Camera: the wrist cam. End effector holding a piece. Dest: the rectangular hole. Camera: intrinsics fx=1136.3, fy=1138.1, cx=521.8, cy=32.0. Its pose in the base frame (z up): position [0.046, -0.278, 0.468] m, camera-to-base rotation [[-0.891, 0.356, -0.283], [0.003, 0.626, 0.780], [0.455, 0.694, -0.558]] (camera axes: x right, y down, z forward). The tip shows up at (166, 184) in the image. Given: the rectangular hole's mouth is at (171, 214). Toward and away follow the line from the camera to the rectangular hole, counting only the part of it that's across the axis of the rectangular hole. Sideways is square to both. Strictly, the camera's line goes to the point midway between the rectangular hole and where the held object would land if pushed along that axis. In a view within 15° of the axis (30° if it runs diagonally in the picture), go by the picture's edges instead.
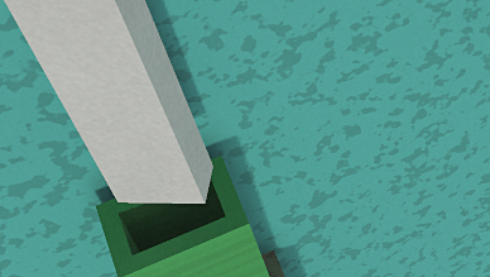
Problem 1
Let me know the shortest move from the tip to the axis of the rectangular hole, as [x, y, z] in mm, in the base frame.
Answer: [1.0, 0.0, 0.0]

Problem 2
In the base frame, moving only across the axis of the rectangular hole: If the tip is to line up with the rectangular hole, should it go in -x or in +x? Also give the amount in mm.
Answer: 1.0 mm +x

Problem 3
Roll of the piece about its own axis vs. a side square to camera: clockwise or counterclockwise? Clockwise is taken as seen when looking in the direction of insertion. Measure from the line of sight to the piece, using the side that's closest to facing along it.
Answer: Clockwise

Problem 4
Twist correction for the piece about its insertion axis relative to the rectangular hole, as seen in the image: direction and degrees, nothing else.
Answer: counterclockwise 28°

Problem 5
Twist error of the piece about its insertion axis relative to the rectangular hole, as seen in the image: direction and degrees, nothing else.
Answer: clockwise 28°

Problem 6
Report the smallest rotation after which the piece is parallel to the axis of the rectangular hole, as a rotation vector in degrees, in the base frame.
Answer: [1, 0, 0]
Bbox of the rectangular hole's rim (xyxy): [118, 175, 225, 255]
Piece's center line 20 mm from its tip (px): (122, 94)
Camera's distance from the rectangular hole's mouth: 16.0 cm
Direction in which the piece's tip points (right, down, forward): [0.00, 0.61, 0.79]
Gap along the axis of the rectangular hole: 7.0 mm
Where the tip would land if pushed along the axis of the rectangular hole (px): (179, 211)
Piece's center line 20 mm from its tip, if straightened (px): (123, 92)
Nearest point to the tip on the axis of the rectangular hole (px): (158, 187)
